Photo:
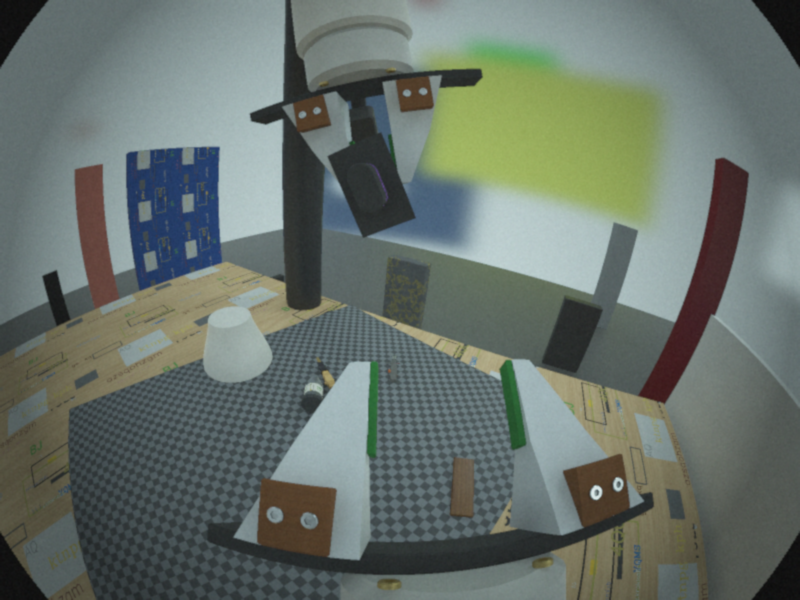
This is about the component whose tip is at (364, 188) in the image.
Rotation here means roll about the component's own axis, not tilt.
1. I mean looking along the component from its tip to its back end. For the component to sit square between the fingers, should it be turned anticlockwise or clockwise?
clockwise
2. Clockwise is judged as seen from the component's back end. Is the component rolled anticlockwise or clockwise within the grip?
clockwise
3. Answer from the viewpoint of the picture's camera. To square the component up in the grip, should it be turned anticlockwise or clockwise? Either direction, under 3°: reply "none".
clockwise
